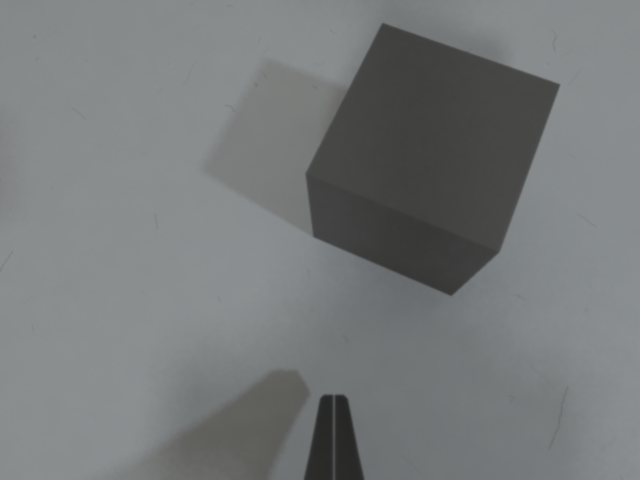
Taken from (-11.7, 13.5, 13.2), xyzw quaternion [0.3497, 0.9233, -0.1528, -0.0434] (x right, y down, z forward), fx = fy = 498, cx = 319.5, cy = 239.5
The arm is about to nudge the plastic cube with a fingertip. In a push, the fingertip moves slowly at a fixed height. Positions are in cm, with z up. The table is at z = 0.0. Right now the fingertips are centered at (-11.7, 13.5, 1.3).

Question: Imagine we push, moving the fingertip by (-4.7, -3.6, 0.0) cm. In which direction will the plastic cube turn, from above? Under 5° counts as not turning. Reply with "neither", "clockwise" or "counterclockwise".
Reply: clockwise

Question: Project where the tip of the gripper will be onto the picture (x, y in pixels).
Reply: (375, 170)

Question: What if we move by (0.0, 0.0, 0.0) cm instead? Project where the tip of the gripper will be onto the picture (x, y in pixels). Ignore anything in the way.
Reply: (333, 401)

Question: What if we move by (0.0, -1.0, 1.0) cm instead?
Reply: (301, 362)

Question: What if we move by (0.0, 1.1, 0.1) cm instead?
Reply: (368, 442)
